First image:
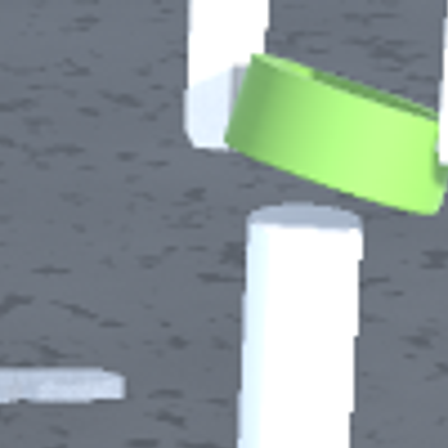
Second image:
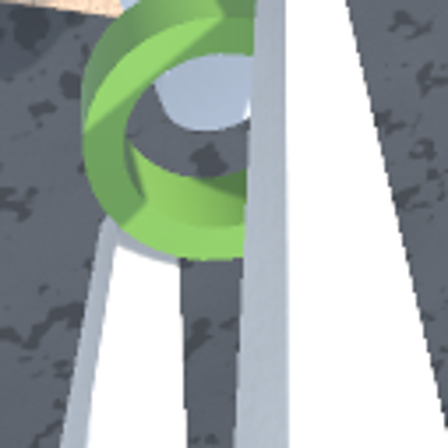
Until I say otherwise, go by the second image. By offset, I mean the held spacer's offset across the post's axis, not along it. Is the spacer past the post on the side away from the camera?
No

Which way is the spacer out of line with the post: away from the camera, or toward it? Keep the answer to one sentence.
It is out of line toward the camera.

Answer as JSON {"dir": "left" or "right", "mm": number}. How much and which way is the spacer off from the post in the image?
{"dir": "left", "mm": 2}

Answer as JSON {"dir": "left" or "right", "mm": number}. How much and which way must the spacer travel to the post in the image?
{"dir": "right", "mm": 2}

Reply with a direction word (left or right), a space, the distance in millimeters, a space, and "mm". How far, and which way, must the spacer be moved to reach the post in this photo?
right 2 mm

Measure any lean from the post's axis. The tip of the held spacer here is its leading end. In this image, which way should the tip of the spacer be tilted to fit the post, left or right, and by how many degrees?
Left, 4 degrees

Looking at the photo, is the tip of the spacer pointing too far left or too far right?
It's pointing too far right.

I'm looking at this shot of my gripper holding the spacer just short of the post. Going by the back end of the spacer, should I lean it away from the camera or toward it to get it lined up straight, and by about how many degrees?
Away from the camera, 19°

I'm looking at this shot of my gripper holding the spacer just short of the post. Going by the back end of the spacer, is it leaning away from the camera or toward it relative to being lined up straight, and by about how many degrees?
Toward the camera, 19°
